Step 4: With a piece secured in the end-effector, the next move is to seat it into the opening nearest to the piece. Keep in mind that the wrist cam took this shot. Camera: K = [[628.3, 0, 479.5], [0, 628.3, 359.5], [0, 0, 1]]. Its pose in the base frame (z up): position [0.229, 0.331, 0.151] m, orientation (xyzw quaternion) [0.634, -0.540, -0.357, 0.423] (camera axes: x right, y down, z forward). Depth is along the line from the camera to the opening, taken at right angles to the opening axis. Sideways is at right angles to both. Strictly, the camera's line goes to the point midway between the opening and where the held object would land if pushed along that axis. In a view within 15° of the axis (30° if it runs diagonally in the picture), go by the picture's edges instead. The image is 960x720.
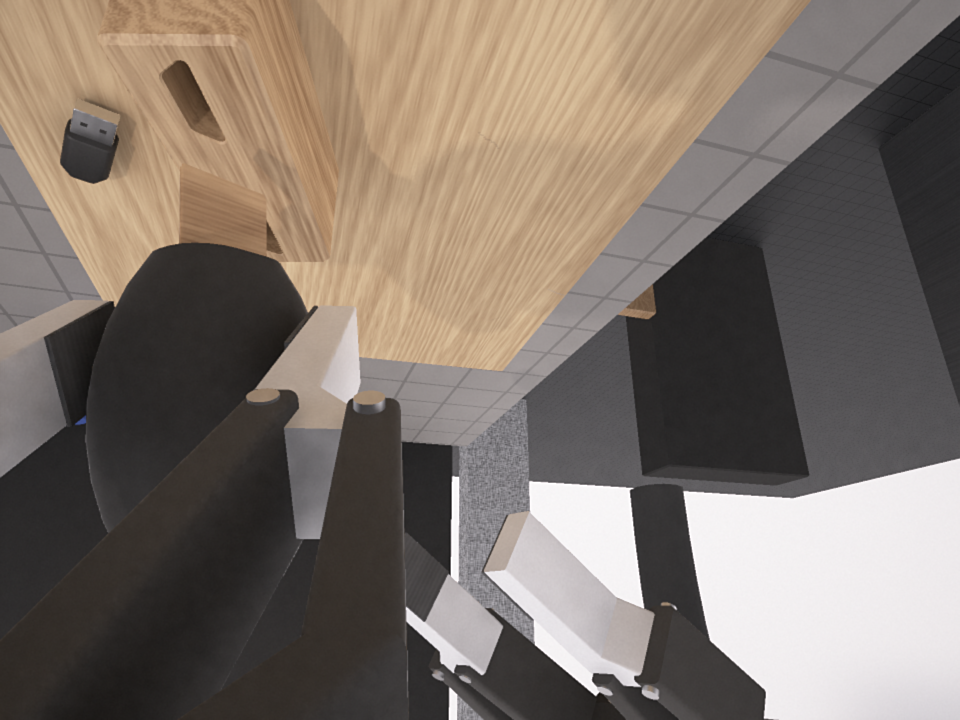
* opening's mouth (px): (191, 105)
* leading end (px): (219, 182)
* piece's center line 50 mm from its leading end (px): (218, 398)
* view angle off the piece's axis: 68°
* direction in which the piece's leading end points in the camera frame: [-0.05, -0.99, 0.12]
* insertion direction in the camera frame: [0.00, -0.92, 0.39]
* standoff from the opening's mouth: 18.7 mm
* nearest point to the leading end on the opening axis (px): (177, 169)
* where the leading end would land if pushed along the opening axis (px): (231, 120)
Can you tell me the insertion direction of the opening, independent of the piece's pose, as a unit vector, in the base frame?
[0.00, 0.00, -1.00]
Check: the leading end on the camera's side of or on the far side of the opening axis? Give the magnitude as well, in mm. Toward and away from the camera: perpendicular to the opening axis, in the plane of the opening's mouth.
far side, 0.5 mm
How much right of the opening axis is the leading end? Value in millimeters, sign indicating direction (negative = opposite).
8.9
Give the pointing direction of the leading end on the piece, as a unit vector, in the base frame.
[0.27, 0.09, -0.96]
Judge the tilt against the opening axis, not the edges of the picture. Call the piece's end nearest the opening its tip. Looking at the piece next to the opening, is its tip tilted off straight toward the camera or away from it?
Its tip is tilted off toward the camera.
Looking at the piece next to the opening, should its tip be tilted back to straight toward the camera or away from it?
Its tip should be tilted back away from the camera.
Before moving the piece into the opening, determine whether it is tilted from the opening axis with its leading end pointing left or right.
left
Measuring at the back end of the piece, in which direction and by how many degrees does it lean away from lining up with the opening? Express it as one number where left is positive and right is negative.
-10°
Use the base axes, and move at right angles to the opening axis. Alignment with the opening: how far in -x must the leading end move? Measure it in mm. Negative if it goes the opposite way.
-3.4
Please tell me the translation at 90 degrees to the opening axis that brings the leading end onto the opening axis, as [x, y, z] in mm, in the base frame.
[3.4, 8.2, 0.0]
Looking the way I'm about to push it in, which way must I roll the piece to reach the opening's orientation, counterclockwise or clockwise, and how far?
Clockwise, 30°.
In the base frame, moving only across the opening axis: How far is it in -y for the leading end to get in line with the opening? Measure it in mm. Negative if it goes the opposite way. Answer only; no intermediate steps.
-8.2
